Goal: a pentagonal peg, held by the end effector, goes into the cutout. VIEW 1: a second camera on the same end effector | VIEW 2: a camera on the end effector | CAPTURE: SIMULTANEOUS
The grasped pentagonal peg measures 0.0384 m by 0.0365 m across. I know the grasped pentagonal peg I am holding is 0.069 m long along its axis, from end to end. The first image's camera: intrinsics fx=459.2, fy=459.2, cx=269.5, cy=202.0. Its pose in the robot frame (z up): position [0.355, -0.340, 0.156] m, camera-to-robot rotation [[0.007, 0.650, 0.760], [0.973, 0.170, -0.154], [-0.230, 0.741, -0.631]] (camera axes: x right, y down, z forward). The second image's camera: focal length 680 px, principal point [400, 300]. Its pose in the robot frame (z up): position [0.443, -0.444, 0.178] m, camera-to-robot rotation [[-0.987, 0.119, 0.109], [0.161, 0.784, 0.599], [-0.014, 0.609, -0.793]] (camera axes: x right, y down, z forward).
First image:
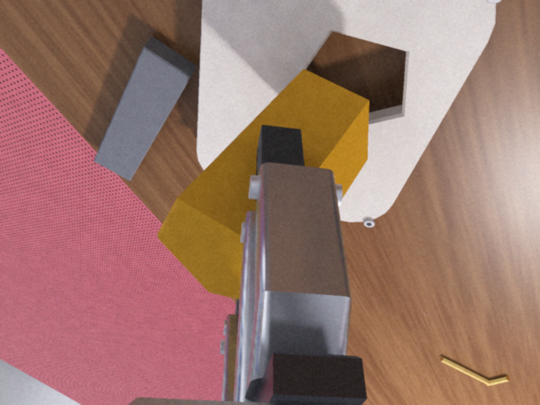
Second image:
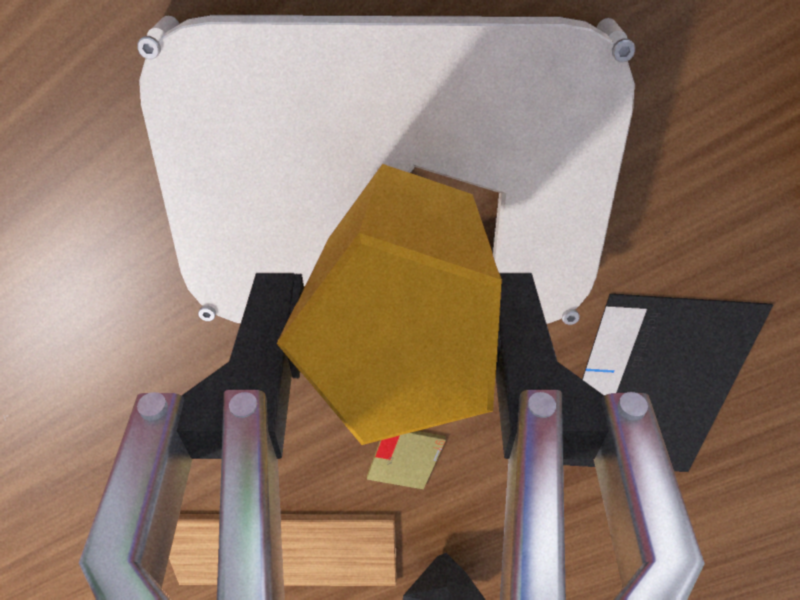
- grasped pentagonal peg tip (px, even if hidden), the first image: [325, 120]
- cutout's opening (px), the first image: [353, 85]
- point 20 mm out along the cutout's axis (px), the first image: [346, 121]
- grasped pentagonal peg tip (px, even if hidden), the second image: [406, 237]
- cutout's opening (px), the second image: [437, 234]
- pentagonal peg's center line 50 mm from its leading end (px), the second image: [401, 307]
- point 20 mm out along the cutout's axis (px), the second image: [439, 276]
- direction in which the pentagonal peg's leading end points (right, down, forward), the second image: [0.03, -0.35, 0.94]
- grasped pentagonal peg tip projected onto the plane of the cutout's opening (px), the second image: [407, 214]
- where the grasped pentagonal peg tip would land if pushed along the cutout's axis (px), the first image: [330, 99]
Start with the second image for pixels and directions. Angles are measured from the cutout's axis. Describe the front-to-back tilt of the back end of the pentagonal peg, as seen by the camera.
Leaning toward the camera
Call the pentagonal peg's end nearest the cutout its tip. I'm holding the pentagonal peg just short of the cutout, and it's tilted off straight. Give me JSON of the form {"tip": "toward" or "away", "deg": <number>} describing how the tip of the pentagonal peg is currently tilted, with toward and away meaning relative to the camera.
{"tip": "away", "deg": 17}
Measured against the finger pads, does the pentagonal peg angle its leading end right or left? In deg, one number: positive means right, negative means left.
2
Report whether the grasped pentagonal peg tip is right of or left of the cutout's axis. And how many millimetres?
left, 8.1 mm
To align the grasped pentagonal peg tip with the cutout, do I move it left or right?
right
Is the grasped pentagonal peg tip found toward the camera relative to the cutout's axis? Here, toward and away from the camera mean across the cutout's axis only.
yes
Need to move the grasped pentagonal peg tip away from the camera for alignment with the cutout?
yes
